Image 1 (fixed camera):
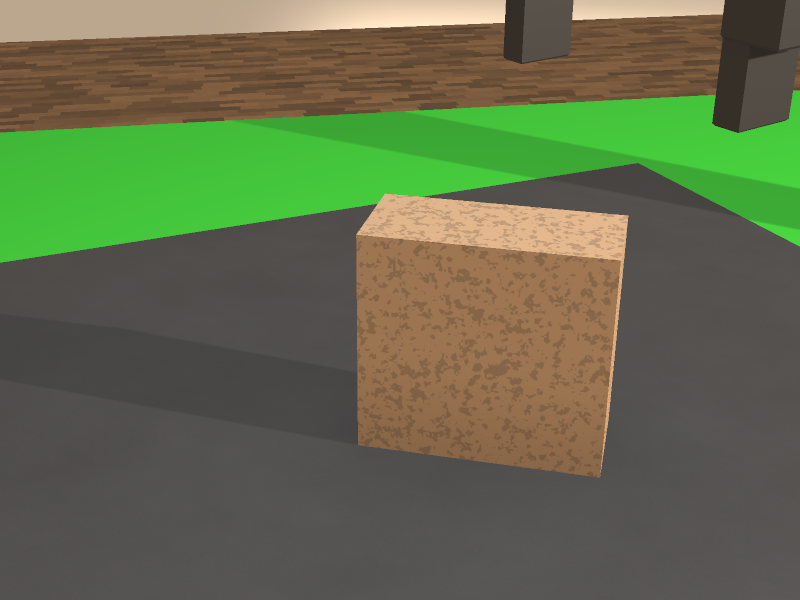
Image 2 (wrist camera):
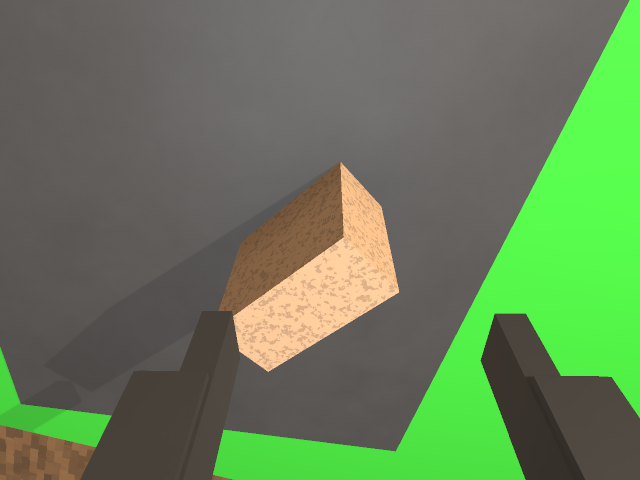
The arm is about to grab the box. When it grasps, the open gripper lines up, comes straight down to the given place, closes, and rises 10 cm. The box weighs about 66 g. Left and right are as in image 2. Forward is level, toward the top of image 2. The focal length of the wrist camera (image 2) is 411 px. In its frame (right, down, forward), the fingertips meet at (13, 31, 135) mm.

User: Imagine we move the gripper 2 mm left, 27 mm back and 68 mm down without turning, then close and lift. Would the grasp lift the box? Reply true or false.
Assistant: false

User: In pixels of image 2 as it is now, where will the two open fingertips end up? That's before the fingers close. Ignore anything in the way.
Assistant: (264, 272) and (427, 273)

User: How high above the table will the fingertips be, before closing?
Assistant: 59 mm

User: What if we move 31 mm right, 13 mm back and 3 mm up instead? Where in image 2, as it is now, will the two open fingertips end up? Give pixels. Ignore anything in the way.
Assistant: (330, 370) and (574, 373)

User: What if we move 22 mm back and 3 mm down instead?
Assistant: (245, 370) and (470, 373)

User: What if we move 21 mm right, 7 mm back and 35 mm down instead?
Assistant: (305, 283) and (506, 285)
